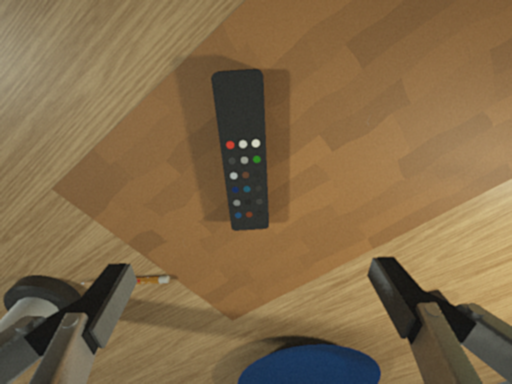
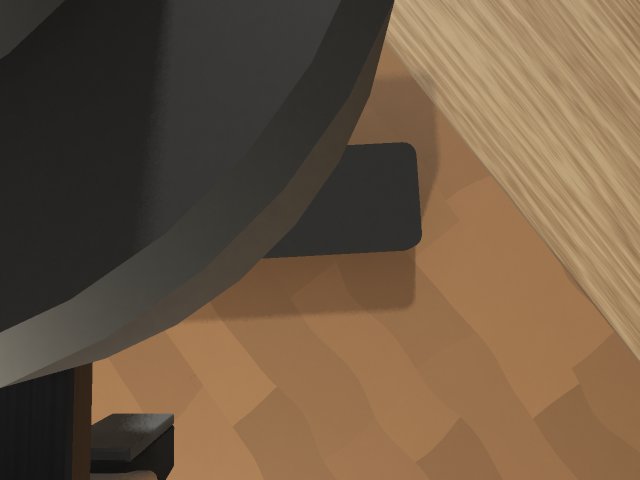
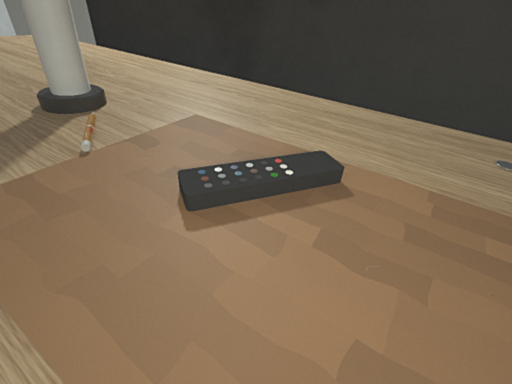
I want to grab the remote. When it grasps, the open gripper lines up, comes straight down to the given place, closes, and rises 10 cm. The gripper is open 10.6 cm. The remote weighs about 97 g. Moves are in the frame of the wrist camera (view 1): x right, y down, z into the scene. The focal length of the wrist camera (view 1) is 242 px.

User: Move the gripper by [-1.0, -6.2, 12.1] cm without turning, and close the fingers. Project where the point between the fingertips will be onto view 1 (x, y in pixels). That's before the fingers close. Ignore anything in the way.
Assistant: [243, 163]

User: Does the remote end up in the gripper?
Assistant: No

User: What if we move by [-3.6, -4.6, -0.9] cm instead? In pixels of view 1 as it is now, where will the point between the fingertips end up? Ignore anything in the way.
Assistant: [165, 165]

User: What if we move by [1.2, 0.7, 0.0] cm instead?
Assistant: [279, 285]
